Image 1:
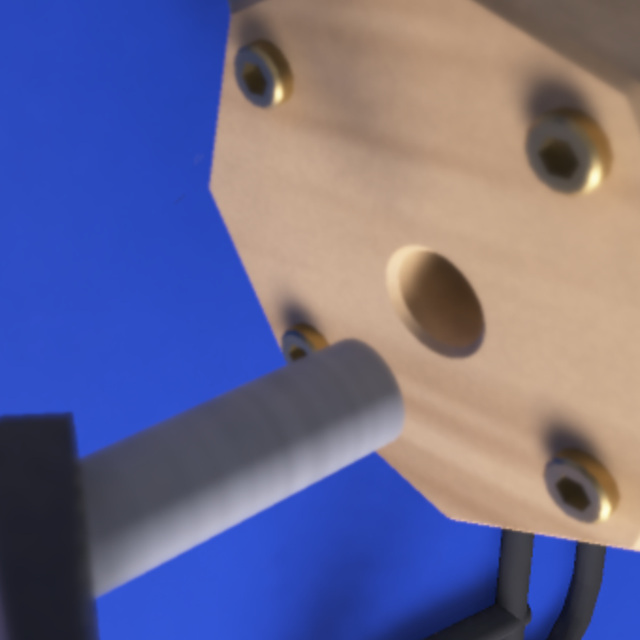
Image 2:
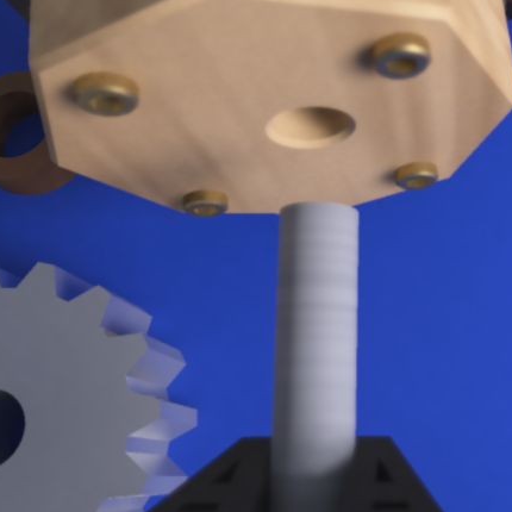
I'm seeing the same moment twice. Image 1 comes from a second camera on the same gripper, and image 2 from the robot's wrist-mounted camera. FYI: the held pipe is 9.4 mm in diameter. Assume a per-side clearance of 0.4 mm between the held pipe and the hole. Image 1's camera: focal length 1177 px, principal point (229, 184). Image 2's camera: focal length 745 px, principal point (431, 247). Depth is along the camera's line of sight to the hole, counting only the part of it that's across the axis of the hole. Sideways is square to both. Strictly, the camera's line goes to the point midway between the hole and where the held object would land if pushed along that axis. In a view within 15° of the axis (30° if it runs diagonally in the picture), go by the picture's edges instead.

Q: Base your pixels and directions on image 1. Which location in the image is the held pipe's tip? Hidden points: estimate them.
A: (365, 390)

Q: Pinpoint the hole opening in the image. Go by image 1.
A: (434, 302)

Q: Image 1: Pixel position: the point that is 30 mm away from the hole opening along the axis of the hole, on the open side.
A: (187, 476)

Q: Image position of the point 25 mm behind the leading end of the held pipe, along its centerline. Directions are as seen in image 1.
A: (112, 514)

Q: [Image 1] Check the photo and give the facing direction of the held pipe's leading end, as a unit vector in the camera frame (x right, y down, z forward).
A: [0.80, -0.27, 0.53]

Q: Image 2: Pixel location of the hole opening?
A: (311, 128)

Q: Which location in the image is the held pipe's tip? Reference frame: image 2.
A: (319, 212)

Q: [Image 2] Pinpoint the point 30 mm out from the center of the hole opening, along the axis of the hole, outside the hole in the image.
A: (331, 356)

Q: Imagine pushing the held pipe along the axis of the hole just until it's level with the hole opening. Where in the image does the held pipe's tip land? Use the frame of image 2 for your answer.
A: (310, 116)

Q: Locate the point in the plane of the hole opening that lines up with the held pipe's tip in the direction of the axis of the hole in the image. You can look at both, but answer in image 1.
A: (462, 319)

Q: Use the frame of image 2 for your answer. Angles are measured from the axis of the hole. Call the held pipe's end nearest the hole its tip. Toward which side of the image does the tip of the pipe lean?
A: Right

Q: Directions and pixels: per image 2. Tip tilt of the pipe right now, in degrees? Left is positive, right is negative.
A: -6°

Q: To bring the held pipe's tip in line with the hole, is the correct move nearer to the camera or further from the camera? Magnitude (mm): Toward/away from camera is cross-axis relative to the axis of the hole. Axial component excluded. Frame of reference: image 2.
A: Further, 3.3 mm

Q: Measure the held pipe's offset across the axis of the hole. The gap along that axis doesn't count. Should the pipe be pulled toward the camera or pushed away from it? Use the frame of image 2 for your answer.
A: pushed

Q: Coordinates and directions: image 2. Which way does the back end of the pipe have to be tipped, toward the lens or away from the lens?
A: Toward the lens

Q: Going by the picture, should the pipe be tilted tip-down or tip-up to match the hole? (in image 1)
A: tip-up

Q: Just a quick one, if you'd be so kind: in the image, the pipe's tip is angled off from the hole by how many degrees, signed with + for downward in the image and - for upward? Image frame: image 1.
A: +8°
